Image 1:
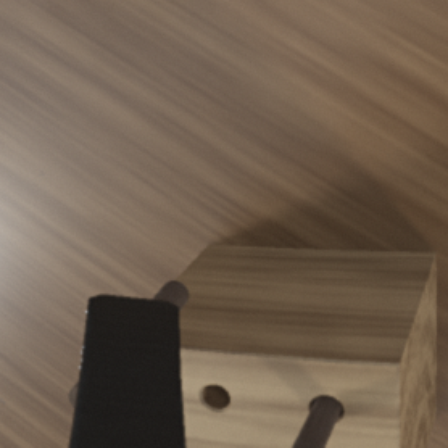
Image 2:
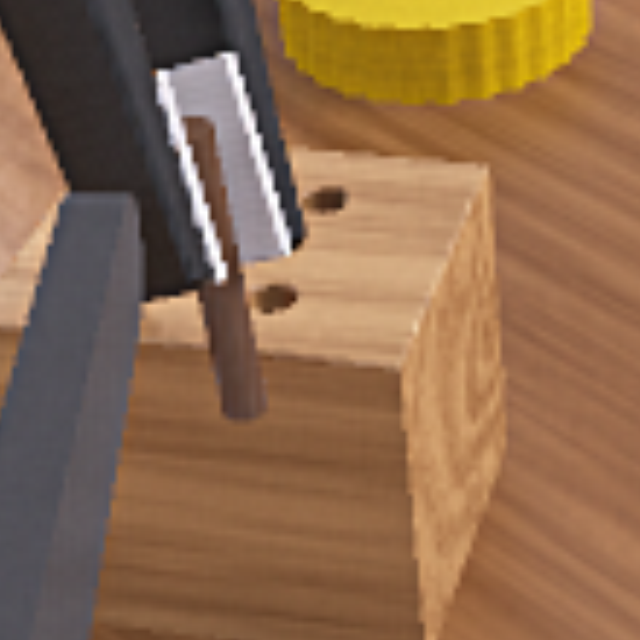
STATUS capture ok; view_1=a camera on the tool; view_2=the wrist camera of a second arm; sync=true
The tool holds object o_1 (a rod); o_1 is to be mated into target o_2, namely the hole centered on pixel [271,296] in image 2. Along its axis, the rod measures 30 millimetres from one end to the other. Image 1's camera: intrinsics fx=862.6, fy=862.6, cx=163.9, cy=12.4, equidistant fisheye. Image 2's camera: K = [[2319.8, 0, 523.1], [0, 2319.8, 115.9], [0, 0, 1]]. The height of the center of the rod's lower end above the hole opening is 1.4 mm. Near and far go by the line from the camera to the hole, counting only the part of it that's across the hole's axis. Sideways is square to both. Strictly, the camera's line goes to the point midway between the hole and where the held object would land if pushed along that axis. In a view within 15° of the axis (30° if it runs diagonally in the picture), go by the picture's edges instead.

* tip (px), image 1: (175, 293)
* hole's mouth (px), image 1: (215, 398)
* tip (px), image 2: (245, 408)
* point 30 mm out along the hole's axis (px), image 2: (238, 27)
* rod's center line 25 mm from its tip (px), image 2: (198, 175)
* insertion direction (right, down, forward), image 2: [0.04, 0.85, 0.52]
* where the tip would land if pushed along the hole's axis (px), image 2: (247, 420)
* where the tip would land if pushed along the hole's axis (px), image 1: (179, 289)
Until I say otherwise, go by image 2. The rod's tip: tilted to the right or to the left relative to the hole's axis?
right
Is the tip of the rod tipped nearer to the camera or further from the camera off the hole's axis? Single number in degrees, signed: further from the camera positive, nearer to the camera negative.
-1
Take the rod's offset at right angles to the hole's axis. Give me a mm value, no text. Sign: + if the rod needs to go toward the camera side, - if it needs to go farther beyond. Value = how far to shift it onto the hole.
-18.6
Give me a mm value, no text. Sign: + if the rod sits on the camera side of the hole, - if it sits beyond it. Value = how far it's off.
18.6
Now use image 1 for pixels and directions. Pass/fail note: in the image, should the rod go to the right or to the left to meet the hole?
To the right
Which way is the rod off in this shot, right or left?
It's off to the left.
